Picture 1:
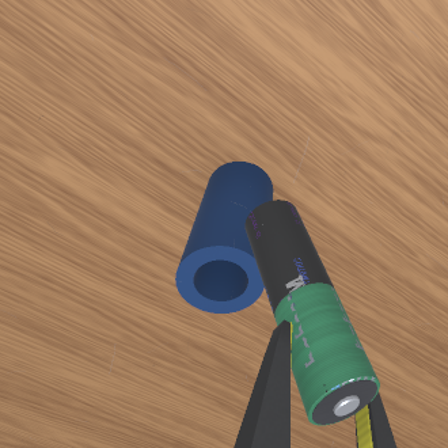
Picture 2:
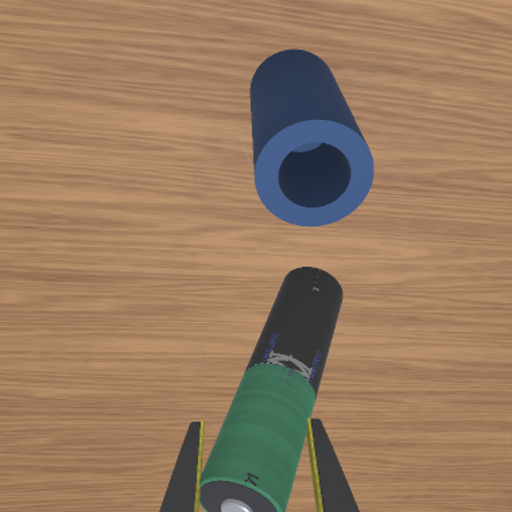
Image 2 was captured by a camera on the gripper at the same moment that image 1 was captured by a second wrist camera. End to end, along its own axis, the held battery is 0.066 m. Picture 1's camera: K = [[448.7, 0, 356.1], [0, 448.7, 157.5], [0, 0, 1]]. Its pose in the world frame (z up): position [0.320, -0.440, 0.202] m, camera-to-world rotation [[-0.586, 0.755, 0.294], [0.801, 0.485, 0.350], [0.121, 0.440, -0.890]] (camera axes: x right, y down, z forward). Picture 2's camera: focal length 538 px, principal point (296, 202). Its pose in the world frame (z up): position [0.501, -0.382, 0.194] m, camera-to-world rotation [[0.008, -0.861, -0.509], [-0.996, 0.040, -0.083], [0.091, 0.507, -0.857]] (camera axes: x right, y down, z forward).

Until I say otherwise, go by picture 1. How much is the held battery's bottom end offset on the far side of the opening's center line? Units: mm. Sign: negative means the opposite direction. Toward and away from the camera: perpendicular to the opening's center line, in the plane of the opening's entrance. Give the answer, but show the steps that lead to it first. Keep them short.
Picture 1: tip at (271, 220), opening at (221, 281)
Picture 2: tip at (312, 290), opening at (314, 176)
Let g be the gap along the axis, d the offset away from picture 1's camera, and s the offset to the right in picture 1
s ≈ 14.1 mm
In picture 1 it looks -21.8 mm out along the axis: 0.67 g + 0.74 d - 0.04 s = -21.8
In picture 2 it looks 32.4 mm out along the axis: 0.48 g - 0.87 d + 0.13 s = 32.4
Solving: g = 4.4 mm, d = -32.7 mm
=> -32.7

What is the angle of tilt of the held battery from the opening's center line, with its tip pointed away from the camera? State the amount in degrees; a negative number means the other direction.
-6

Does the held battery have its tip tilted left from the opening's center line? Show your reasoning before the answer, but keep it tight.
Tip at (271, 220)
50 mm back along its center line: (323, 347)
If it were straight, that would be at (262, 337)
The difference has a component of 64.7 px right
At about 4.01 px/mm, that's 64.7 / 4.01 = 16.1 mm
Its tail end leans asin(16.1 / 50) = 19° that way, so its tip points left
=> yes

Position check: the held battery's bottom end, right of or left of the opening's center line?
right
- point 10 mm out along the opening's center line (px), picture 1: (216, 300)
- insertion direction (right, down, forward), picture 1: [-0.12, -0.44, 0.89]
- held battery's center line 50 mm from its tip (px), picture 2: (261, 440)
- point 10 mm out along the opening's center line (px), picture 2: (319, 194)
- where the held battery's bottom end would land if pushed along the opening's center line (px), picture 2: (310, 280)
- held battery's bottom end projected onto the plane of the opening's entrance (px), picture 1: (272, 212)
